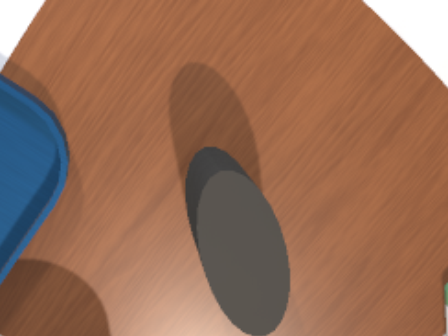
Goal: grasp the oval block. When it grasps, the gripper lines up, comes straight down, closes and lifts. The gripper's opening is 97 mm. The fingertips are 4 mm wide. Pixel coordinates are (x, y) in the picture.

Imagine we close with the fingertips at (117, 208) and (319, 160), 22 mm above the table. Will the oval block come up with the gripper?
Yes.
